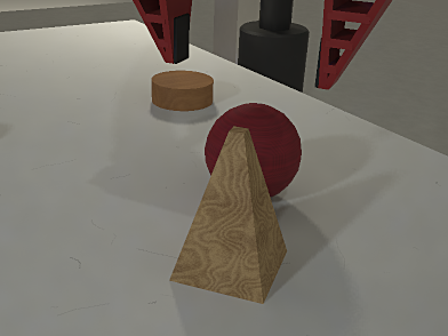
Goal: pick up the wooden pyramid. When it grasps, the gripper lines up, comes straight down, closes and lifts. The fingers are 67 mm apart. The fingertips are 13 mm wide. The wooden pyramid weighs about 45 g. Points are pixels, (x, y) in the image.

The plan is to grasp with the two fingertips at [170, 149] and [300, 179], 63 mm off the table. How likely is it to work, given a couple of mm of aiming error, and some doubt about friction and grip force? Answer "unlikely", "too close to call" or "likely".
likely
